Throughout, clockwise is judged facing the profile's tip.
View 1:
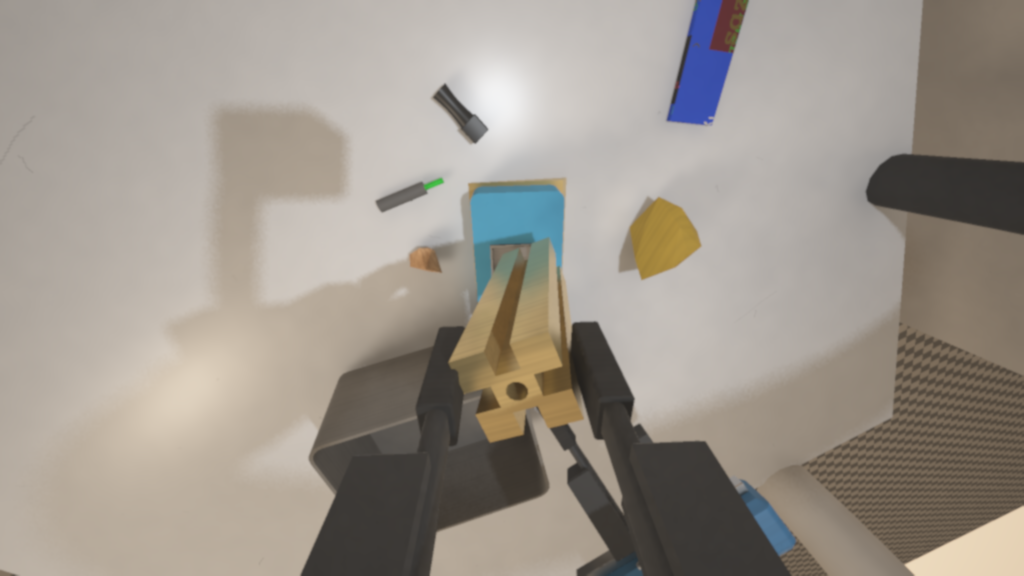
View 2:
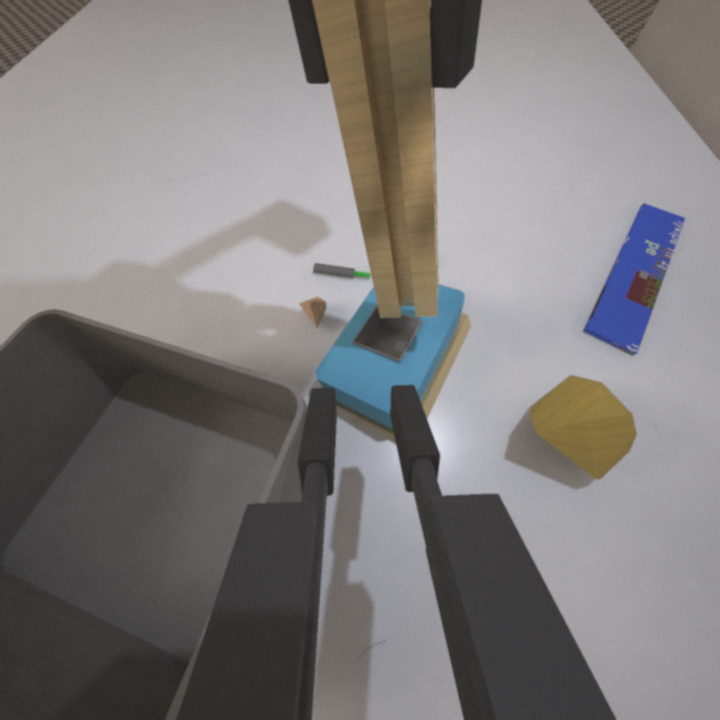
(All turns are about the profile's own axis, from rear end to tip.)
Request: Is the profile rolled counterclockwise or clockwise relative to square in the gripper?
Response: clockwise

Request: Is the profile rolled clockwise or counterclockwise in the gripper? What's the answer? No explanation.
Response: clockwise
